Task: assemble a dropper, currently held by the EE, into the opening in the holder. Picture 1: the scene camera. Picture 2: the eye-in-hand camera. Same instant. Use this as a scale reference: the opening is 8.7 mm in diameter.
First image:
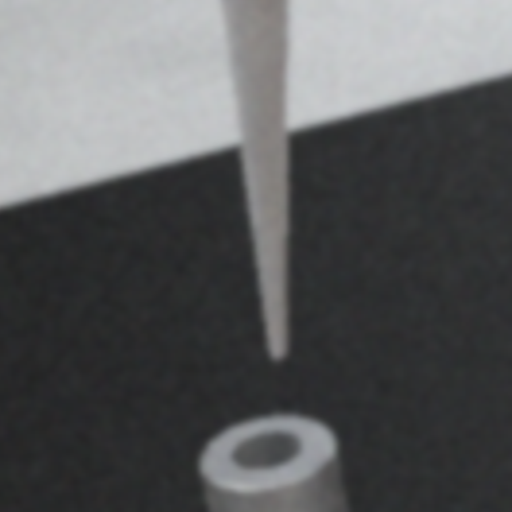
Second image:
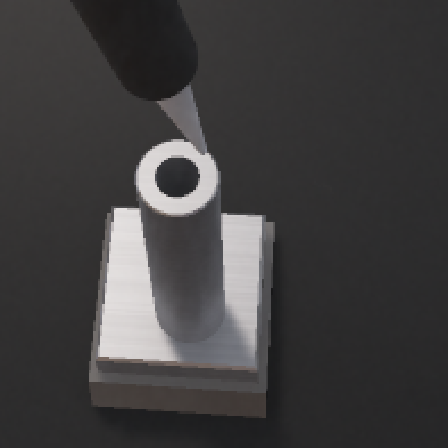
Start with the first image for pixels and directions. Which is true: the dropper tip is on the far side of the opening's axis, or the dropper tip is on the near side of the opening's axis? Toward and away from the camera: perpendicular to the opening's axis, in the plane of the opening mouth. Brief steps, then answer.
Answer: The first image: leading end at [278, 354], opening at [267, 450]
The second image: leading end at [203, 151], opening at [177, 176]
Let g be the gap along the axis, d the offset away from the first image's camera, and s the offset to the right in the first image
s ≈ 3.4 mm
In the first image it looks 10.9 mm out along the axis: 0.87 g + 0.5 d = 10.9
In the second image it looks 5.3 mm across the axis (right is positive): 0.8 d + 0.6 s = 5.3
Solving: g = 10.2 mm, d = 4.1 mm
So: Far side
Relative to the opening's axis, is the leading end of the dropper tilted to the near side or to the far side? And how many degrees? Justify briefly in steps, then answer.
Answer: If it were straight, the dropper would be seen about 63° from end-on
It's seen about 51° from end-on
Its tail end leans 63 - 51 = 12° to the near side, so its leading end points to the far side
So: 12° to the far side
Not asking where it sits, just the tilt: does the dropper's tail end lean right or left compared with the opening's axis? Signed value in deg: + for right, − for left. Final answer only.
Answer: +5
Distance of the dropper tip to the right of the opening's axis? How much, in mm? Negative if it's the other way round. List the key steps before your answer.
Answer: Leading end at [278, 354], opening at [267, 450]
Gap along the axis ≈ 10.2 mm
Pushed straight in, it lands at [291, 428]
Its miss has a component of 28.0 px right
Scale that way ≈ 8.35 px/mm
Offset = 28.0 / 8.35 = 3.4 mm
So: +3.4
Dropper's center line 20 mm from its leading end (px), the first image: [269, 217]
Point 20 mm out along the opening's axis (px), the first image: [238, 301]
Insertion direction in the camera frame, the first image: [0.14, 0.92, 0.38]
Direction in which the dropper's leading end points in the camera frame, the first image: [0.03, 0.83, 0.56]
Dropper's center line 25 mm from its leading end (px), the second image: [184, 114]
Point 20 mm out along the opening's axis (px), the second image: [172, 128]
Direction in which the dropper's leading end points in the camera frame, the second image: [0.16, 0.36, 0.92]
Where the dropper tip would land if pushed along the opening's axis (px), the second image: [204, 175]
